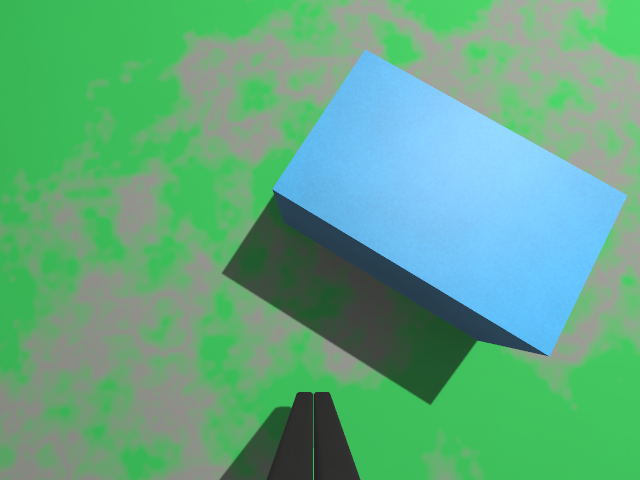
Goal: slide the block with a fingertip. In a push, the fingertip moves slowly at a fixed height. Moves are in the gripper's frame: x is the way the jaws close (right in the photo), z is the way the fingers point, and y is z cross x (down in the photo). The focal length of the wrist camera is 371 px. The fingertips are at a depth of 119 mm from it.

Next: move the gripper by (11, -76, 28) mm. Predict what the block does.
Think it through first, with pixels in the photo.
The push goes from (313, 398) to (344, 158).
In the photo, it goes mostly up.
The center of mass is at (427, 211). Projected to the push's height, it's at (422, 215).
The push's line passes left of the center of mass.
Pushing up, left of the center of mass, turns it clockwise.
Answer: It slides, and turns clockwise by about 35° (seen from above).

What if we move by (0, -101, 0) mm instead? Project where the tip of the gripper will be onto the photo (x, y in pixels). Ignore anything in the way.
(313, 60)

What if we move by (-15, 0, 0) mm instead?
(265, 398)

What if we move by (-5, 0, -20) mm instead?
(293, 444)
